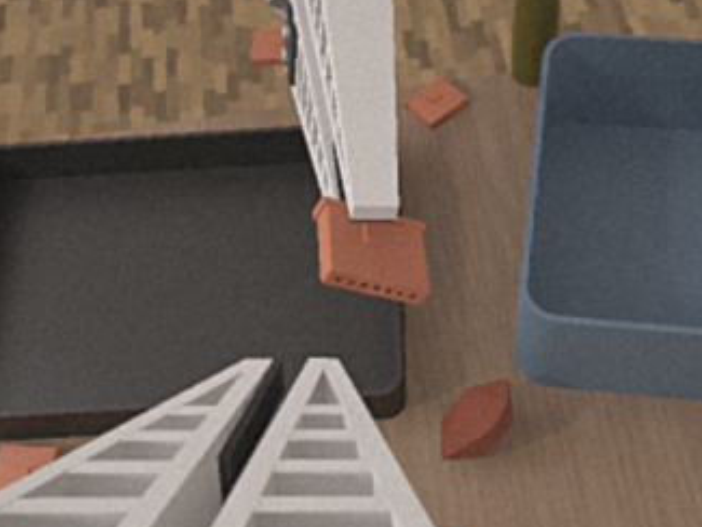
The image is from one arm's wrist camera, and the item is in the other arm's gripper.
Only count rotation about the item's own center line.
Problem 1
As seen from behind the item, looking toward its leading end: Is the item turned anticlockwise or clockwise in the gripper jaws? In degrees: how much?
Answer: 18 degrees anticlockwise
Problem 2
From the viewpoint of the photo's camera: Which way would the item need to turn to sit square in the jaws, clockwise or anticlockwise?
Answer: Anticlockwise
